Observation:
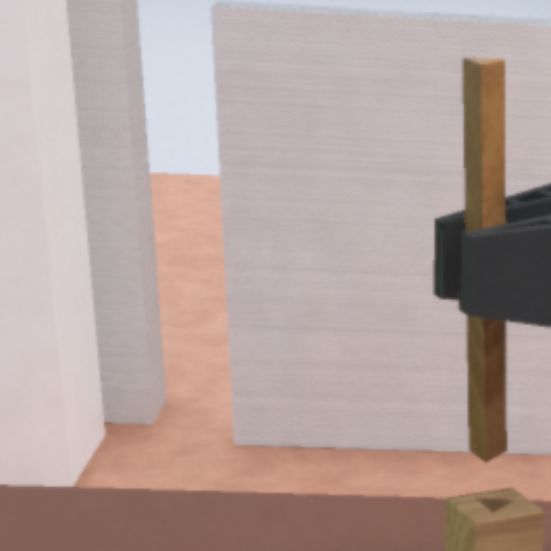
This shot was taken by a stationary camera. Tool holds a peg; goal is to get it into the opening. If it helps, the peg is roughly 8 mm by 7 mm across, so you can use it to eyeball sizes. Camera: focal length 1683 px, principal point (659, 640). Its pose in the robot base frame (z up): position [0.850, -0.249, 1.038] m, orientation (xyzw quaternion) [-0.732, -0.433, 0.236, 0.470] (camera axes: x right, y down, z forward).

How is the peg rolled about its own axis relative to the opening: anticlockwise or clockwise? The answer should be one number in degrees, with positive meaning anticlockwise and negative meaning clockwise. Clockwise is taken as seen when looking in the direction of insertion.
+0.2
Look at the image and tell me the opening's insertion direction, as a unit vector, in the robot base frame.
[0.00, 0.00, -1.00]
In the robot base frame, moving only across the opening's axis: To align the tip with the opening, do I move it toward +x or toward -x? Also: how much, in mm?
+x, 0.5 mm
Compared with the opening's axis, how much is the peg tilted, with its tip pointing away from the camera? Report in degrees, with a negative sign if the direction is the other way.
+0.8
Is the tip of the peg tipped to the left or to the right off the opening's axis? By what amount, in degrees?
right, 1.5°
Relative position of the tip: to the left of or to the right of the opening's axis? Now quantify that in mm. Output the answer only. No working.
left, 1.8 mm
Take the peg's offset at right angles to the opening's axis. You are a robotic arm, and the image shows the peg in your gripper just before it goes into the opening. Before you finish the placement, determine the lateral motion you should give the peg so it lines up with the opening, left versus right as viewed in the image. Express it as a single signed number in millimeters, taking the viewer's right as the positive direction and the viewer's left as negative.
+1.8 mm
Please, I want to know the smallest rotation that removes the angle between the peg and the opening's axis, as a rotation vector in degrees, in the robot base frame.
[-2, 0, 0]
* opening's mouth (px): (494, 503)
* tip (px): (487, 455)
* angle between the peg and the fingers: 93.1°
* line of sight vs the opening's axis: 67.8°
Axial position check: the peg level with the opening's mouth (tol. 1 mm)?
no
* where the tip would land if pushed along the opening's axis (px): (486, 503)
